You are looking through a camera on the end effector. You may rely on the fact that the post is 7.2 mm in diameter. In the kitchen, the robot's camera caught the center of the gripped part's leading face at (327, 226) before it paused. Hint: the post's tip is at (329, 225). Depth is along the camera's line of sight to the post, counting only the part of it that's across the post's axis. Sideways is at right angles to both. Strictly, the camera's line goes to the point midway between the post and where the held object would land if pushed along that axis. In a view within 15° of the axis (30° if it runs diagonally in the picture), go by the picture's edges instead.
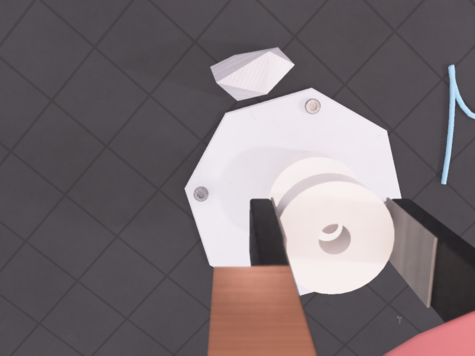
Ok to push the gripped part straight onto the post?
Yes. It's lined up and straight, so guide it straight on.

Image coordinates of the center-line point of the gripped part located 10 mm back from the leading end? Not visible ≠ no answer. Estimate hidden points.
(332, 235)

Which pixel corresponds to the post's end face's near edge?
(324, 217)

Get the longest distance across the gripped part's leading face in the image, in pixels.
111 px

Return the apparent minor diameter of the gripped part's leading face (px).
103 px

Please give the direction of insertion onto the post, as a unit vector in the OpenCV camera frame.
[-0.02, -0.23, 0.97]

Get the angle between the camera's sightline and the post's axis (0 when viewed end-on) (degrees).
22°

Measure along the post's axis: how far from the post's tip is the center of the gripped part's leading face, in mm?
1.6 mm

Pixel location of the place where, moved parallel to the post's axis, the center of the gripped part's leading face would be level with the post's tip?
(326, 225)

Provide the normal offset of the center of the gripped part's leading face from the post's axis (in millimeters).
1.0 mm
